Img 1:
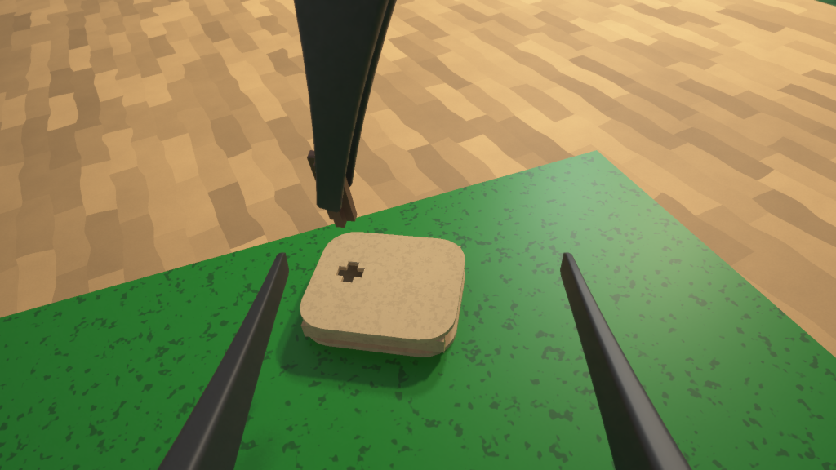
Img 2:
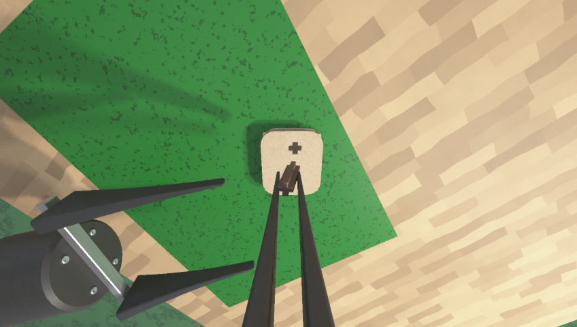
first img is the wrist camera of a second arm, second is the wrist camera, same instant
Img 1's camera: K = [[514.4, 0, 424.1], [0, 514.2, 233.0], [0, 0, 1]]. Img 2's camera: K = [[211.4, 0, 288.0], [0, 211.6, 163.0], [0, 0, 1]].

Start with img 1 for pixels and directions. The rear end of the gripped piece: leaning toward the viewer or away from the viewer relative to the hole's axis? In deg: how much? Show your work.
Leading end at (343, 218)
10 mm back along its center line: (338, 202)
If it were straight, that would be at (339, 199)
The difference has a component of 2.7 px toward the viewer
At about 1.55 px/mm, that's 2.7 / 1.55 = 1.7 mm
Its rear end leans asin(1.7 / 10) = 10° that way, so its leading end points away from the viewer
Answer: Toward, 10°

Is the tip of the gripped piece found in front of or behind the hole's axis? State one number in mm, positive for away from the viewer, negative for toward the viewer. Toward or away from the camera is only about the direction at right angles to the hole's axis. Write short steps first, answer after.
Img 1: leading end at (343, 218), hole at (349, 271)
Img 2: leading end at (293, 166), hole at (294, 148)
Let g be the gap along the axis, d the offset away from img 1's camera, and s the offset to the right in img 1
s ≈ 2.5 mm
In img 1 it looks 22.2 mm out along the axis: 0.7 g + 0.72 d - 0.01 s = 22.2
In img 2 it looks -2.7 mm across the axis (right is positive): 0.95 d + 0.31 s = -2.7
Solving: g = 35.5 mm, d = -3.7 mm
Answer: -3.7
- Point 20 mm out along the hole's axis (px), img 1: (342, 240)
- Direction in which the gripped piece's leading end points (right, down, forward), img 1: [0.08, 0.59, 0.80]
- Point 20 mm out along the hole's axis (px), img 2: (295, 155)
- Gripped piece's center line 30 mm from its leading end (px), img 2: (286, 184)
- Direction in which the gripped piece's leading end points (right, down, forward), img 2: [0.18, -0.39, 0.90]
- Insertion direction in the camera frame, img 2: [-0.01, -0.39, 0.92]
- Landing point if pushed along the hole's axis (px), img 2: (292, 151)
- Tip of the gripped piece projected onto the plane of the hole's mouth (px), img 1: (356, 276)
